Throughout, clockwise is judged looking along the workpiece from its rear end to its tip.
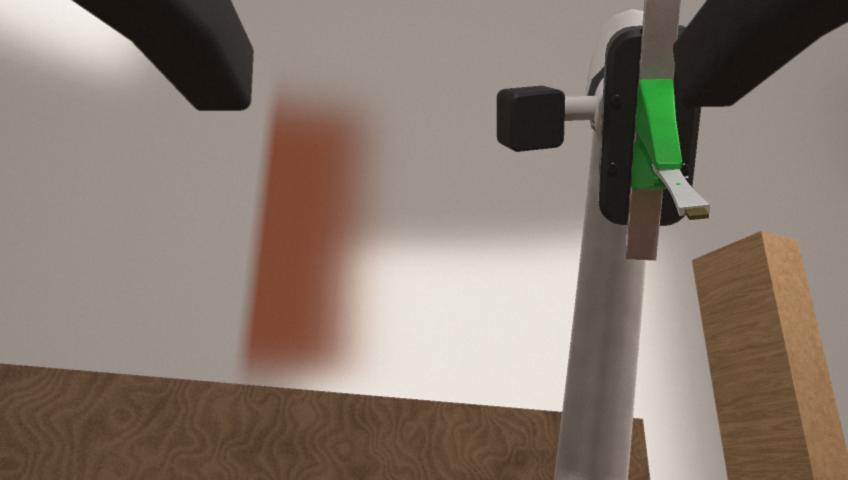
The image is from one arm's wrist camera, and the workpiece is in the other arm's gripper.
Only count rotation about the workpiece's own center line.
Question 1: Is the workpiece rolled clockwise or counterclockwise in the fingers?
clockwise
